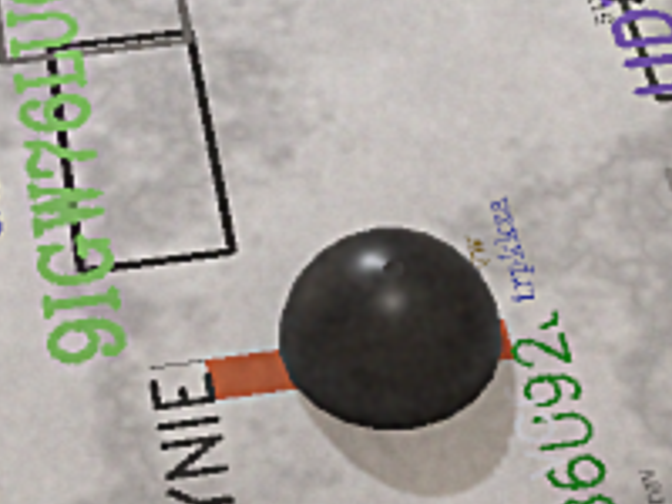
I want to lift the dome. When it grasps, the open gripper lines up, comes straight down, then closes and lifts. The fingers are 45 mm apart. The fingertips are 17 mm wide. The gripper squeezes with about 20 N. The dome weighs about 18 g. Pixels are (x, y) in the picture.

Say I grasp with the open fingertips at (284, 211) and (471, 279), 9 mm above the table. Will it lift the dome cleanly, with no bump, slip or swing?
No
